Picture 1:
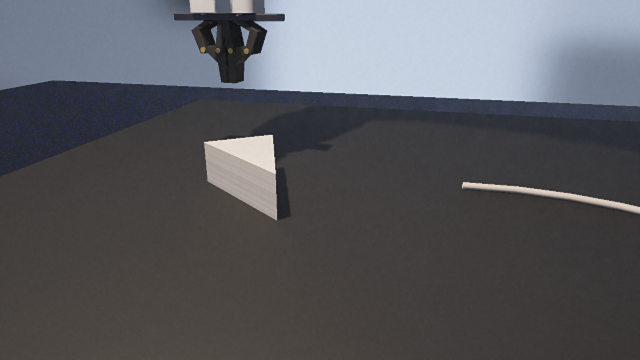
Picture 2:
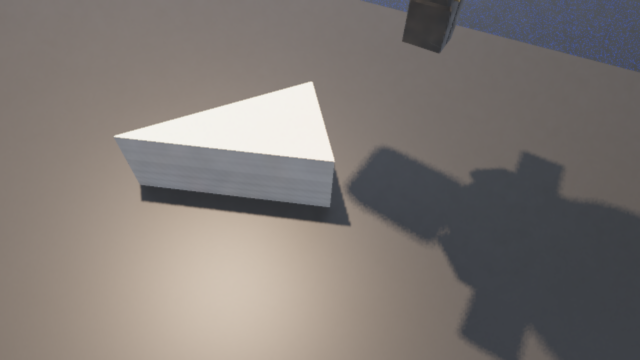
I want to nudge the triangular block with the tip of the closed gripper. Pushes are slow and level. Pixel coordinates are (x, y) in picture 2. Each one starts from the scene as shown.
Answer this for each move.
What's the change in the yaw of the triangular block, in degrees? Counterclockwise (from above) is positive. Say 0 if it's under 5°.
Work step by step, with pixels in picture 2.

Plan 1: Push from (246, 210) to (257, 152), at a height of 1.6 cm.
Center of mass: (259, 148)
Looking along the push, its line passes 0.1 cm left of the center of mass.
That leaves almost no lever to turn it.
Answer: 0

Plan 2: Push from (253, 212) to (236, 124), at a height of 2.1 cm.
Center of mass: (259, 148)
Looking along the push, its line passes 0.9 cm left of the center of mass.
Pushing on the left turns it clockwise.
Answer: -29

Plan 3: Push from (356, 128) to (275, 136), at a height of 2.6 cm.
Center of mass: (259, 148)
Looking along the push, its line passes 0.1 cm left of the center of mass.
That leaves almost no lever to turn it.
Answer: 0
